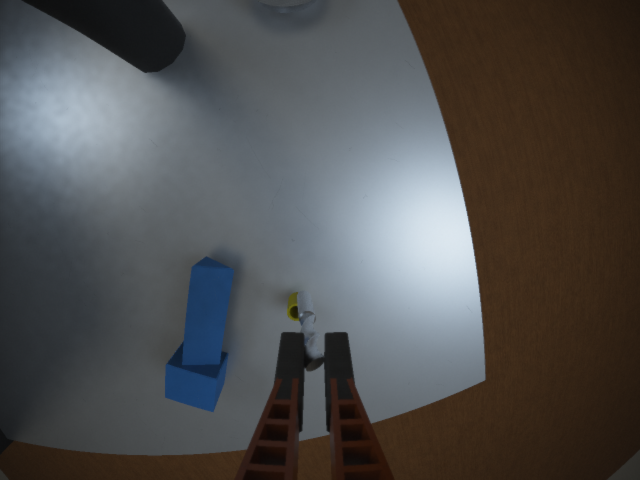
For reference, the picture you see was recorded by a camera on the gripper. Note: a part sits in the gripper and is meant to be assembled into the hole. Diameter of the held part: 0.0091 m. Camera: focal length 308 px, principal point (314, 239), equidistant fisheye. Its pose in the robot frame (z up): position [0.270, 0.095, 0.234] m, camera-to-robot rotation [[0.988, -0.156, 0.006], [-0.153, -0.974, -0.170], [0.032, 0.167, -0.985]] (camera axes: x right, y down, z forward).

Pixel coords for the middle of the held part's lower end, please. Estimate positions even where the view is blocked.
(303, 296)
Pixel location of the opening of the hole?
(296, 312)
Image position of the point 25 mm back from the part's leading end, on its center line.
(306, 310)
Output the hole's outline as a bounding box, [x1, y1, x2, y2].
[289, 306, 303, 318]
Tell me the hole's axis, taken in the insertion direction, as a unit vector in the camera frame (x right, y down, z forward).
[-0.03, -0.17, 0.99]
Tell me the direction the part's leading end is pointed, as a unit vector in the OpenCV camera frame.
[-0.09, -0.13, 0.99]
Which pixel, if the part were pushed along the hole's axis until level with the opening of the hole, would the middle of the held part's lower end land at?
(303, 286)
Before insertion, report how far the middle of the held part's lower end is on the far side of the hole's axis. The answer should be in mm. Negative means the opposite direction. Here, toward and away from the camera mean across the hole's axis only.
-20.4
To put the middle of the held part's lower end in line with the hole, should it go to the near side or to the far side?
far side
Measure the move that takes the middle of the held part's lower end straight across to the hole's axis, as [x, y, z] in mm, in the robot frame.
[-8.5, -19.1, 0.0]
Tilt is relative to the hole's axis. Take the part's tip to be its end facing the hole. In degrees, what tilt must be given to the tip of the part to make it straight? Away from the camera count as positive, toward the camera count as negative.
-2°
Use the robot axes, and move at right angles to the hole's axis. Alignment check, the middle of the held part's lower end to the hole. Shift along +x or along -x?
-x
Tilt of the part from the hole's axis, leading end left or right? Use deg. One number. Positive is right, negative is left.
-3
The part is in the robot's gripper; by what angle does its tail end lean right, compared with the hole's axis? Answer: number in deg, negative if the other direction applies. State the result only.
3
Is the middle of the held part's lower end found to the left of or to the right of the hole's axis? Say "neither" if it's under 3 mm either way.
right
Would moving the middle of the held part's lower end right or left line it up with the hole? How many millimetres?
left, 4.6 mm
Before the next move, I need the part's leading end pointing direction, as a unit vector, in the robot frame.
[-0.06, -0.02, -1.00]
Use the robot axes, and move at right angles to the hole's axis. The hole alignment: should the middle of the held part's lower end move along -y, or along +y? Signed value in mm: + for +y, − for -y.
-19.1
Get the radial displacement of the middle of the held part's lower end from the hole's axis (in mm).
20.9 mm
